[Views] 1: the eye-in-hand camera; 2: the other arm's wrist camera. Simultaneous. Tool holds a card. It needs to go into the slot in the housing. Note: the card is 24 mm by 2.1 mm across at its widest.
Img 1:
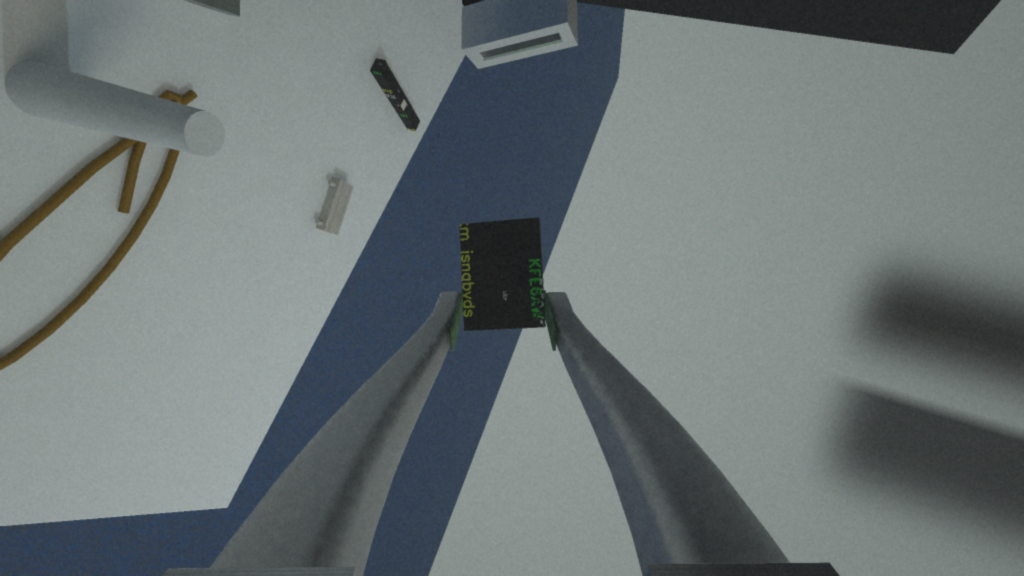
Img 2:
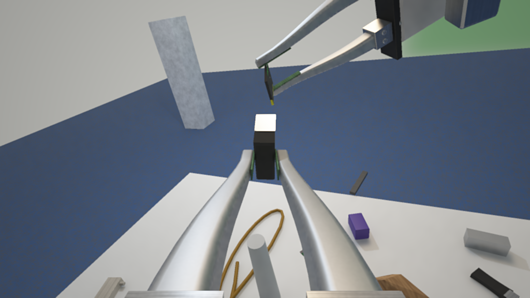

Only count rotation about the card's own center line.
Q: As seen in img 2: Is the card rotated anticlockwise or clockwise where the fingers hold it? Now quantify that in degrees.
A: 11° clockwise
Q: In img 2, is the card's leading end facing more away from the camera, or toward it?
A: toward
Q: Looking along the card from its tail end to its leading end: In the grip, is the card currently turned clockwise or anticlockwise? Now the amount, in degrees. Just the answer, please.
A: 11° anticlockwise
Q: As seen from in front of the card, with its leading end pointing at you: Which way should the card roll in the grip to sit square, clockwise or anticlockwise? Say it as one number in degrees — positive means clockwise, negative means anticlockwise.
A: -11
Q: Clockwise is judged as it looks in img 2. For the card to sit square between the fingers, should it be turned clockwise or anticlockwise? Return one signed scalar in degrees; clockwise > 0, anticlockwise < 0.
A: -11
